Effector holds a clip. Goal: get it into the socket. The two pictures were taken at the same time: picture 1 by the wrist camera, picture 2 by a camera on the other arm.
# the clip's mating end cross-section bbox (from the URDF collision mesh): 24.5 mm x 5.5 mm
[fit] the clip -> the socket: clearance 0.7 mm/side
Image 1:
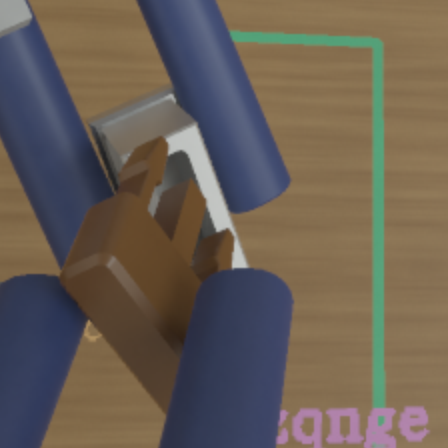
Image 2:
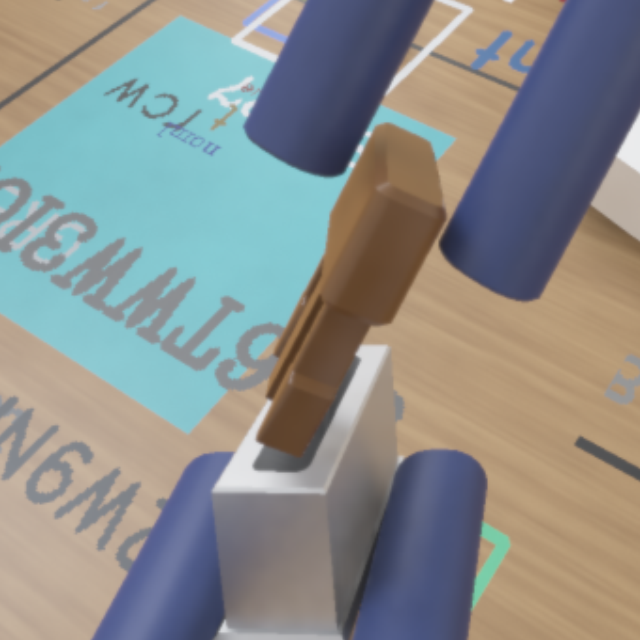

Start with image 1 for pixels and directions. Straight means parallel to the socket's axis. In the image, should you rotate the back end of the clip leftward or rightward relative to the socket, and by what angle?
Rightward, 23°

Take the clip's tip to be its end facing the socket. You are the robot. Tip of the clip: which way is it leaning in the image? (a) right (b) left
a

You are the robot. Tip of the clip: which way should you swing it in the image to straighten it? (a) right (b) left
b

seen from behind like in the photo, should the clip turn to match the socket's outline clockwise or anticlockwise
clockwise

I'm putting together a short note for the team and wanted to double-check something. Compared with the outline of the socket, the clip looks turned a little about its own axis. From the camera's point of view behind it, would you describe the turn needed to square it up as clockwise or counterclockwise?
Clockwise

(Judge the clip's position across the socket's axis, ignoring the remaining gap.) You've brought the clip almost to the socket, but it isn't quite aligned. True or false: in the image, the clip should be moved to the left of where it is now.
False

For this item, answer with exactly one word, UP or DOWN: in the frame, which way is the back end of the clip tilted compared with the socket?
DOWN

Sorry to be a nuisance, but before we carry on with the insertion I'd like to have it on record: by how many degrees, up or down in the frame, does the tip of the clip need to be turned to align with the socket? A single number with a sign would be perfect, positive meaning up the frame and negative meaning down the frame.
-17°

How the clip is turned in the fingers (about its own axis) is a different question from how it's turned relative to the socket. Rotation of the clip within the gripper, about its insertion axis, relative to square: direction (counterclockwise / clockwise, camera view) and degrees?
counterclockwise, 27°

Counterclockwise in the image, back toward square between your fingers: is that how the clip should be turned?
No

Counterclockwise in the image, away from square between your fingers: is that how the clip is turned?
Yes

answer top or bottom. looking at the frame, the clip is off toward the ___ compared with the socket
top
